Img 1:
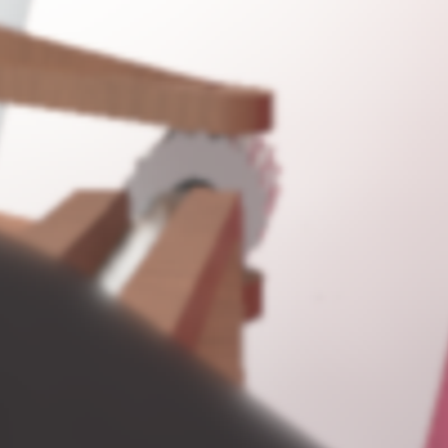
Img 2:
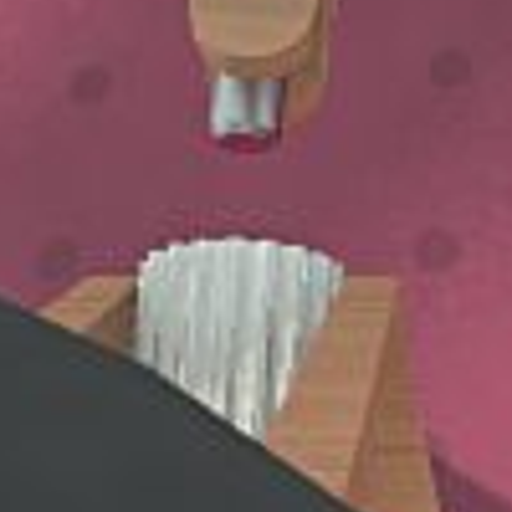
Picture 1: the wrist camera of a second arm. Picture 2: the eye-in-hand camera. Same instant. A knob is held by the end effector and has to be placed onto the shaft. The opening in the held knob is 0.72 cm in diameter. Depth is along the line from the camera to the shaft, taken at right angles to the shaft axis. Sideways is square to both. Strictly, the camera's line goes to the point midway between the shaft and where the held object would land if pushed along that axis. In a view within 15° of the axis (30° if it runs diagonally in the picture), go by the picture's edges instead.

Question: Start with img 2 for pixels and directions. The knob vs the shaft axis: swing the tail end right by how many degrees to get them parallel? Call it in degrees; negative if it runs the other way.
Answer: -2.3
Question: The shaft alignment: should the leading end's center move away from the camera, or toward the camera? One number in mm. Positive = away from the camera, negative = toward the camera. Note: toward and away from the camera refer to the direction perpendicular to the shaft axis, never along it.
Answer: -0.6
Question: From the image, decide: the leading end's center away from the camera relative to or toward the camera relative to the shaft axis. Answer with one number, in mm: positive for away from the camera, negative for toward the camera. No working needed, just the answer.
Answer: +0.6
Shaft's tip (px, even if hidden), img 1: (172, 218)
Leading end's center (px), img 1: (194, 207)
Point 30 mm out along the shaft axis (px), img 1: (205, 164)
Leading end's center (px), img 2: (245, 272)
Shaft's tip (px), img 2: (243, 143)
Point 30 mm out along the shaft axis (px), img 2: (197, 473)
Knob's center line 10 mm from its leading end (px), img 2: (235, 383)
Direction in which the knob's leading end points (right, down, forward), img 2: [0.00, -0.87, 0.48]
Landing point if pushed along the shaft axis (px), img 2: (261, 148)
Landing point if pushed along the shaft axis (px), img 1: (179, 233)
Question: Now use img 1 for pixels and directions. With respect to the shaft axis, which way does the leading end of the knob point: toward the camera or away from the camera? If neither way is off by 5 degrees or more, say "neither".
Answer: neither
